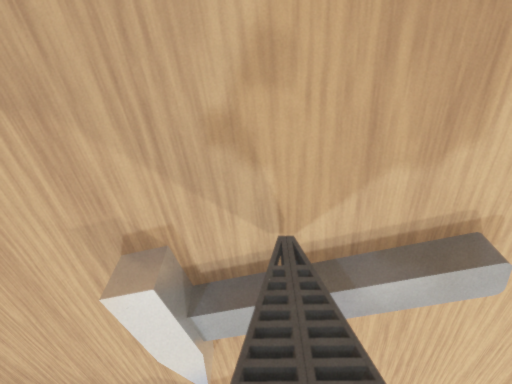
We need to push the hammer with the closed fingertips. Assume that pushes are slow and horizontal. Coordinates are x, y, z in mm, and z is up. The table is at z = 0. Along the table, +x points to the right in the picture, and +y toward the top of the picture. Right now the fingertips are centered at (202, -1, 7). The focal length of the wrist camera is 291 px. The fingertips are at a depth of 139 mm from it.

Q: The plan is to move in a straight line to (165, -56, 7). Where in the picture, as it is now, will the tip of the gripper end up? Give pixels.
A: (215, 311)

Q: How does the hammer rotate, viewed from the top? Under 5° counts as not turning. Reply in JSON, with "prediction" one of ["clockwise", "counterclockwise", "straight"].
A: {"prediction": "clockwise"}

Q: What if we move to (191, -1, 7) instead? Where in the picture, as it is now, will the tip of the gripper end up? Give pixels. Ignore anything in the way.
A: (261, 242)
